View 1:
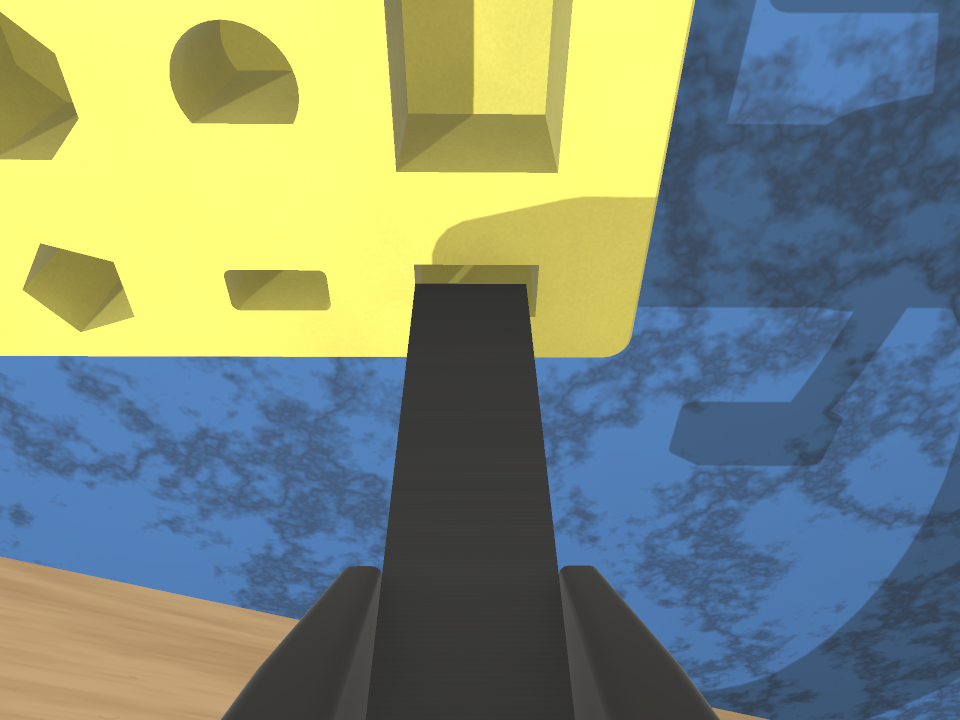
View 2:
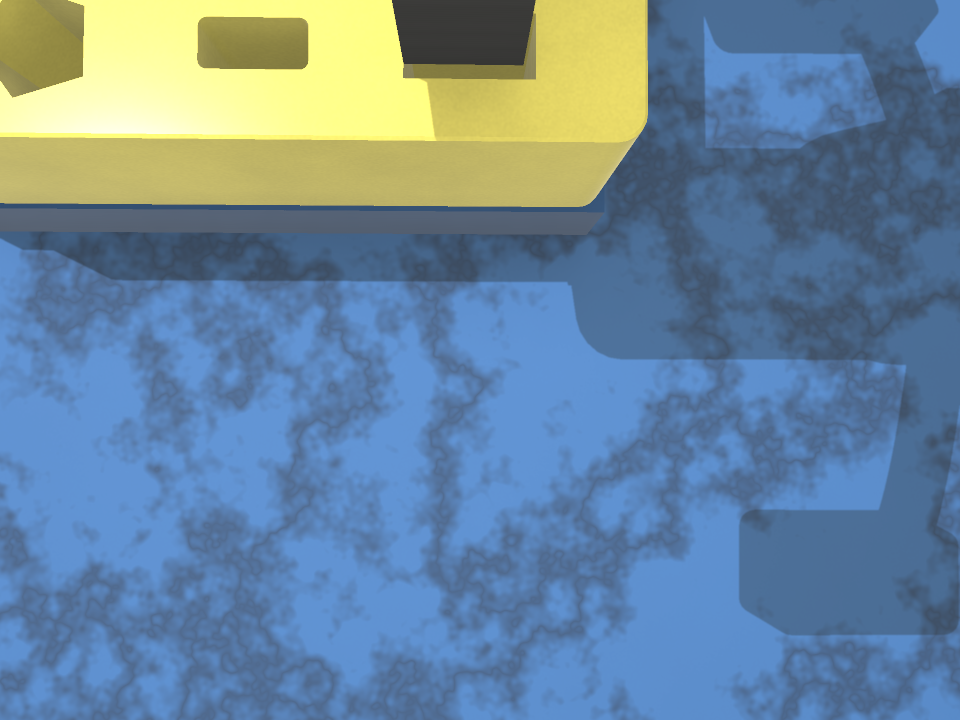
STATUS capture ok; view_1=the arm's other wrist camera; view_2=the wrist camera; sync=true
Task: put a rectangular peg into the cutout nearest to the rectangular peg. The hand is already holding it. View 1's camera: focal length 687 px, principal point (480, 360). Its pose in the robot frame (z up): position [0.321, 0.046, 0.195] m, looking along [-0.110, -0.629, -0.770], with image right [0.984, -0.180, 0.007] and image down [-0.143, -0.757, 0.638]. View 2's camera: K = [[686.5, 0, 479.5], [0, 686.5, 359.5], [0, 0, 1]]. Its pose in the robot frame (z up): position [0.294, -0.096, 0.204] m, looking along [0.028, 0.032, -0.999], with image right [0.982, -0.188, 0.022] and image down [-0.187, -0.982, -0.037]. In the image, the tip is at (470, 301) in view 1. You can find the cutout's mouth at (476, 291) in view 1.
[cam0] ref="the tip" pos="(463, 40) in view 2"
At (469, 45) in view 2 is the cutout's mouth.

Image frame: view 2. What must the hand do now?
Shift the rectangular peg 1 mm to the right. Then push it straight in.

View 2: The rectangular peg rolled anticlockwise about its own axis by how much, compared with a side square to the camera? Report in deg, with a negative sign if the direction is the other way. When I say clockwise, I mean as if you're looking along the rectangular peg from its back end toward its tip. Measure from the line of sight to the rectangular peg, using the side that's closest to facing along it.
0

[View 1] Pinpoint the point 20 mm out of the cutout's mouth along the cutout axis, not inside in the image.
(476, 351)

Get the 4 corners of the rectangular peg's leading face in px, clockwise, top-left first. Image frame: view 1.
(419, 284), (522, 284), (520, 318), (420, 318)

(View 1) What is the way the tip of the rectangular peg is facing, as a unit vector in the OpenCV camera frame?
[-0.01, -0.64, 0.77]

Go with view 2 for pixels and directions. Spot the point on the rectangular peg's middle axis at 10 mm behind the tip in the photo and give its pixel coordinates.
(463, 11)

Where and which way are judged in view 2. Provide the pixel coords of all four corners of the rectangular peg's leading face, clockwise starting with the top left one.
(407, 17), (519, 19), (519, 63), (407, 61)

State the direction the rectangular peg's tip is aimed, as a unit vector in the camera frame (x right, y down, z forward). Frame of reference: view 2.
[-0.02, 0.04, 1.00]

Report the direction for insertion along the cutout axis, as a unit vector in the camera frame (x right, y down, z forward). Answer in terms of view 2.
[-0.02, 0.04, 1.00]

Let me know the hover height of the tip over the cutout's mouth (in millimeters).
3 mm

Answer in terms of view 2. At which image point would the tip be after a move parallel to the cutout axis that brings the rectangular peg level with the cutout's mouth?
(463, 48)

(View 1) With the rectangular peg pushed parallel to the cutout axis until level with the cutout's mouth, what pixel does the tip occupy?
(470, 293)
